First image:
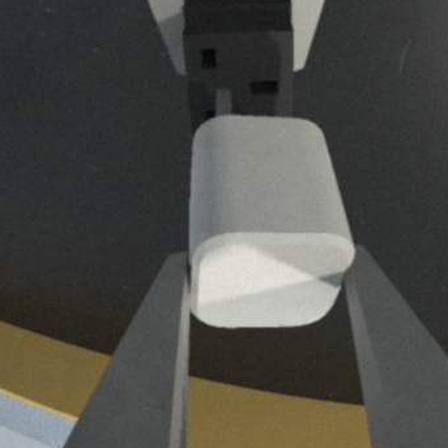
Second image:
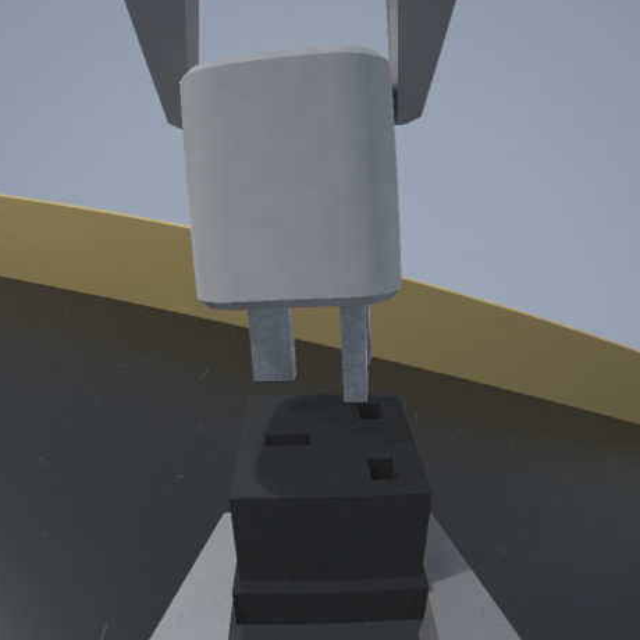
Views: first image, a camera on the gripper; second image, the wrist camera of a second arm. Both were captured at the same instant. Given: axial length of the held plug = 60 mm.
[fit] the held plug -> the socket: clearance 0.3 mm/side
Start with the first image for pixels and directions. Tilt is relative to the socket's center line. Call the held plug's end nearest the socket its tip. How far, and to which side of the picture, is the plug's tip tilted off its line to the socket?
2° to the left
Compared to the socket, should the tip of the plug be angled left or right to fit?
Right.
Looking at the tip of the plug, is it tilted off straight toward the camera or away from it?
Toward
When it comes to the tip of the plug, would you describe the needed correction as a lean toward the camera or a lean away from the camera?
Away
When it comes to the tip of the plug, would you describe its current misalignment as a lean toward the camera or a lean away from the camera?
Toward
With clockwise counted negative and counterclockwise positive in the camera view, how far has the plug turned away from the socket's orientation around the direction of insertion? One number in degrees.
-8°
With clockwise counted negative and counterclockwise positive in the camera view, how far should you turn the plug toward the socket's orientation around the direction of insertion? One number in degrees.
+8°
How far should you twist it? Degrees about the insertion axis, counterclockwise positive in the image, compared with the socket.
+8
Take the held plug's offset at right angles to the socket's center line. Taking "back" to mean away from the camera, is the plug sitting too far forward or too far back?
too far back
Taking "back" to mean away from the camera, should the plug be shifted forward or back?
forward
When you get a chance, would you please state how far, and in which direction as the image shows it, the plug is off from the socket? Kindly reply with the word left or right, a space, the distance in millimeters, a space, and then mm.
right 3 mm
